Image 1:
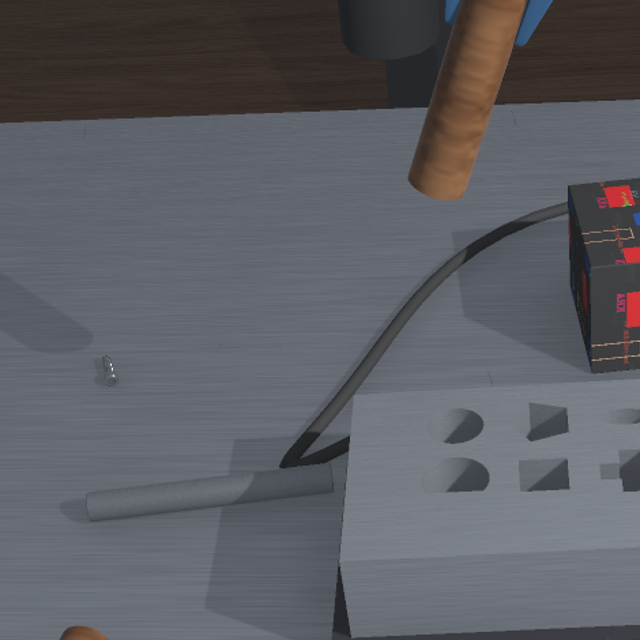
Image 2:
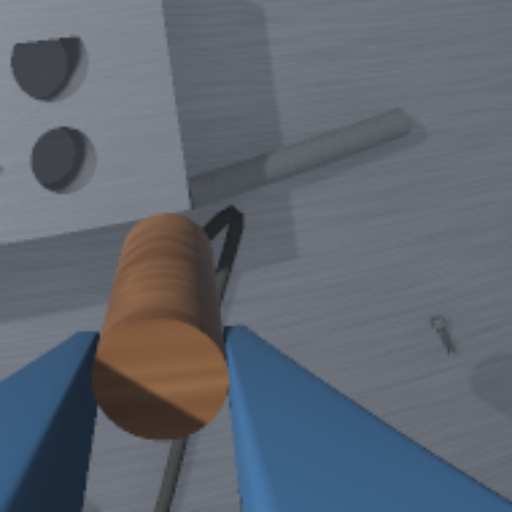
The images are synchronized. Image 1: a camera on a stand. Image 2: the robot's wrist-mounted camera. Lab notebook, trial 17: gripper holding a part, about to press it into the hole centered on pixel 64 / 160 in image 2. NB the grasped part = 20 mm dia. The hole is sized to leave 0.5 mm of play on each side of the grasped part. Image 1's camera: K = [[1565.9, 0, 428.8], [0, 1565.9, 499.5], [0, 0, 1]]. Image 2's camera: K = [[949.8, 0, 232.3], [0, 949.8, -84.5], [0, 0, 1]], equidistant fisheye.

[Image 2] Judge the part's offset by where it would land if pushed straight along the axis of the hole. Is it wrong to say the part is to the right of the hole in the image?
No

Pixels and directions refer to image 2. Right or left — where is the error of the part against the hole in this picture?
Right

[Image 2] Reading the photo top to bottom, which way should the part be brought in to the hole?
Toward the top

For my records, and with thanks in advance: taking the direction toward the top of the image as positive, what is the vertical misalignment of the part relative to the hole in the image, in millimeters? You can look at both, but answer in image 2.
-13.4 mm

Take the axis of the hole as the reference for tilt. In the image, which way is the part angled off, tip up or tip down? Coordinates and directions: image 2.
Tip up

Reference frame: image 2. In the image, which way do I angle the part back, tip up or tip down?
Tip down

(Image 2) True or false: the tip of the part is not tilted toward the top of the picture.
False

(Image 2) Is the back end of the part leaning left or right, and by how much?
Left, 20°
